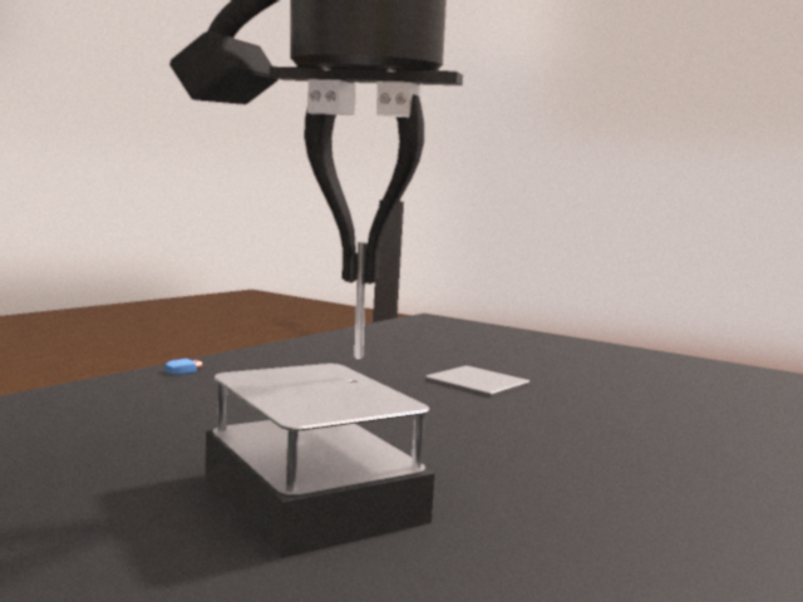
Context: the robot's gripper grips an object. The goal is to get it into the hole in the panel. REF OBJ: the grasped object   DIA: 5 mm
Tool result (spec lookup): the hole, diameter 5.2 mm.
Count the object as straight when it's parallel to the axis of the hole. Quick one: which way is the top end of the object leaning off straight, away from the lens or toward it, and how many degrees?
Toward the lens, 5°
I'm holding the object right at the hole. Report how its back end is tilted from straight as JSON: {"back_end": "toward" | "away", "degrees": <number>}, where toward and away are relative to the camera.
{"back_end": "toward", "degrees": 5}
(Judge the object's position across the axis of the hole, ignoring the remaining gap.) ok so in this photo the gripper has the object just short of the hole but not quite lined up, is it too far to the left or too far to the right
too far to the right
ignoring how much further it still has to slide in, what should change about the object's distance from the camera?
make it closer
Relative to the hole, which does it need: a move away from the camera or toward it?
toward
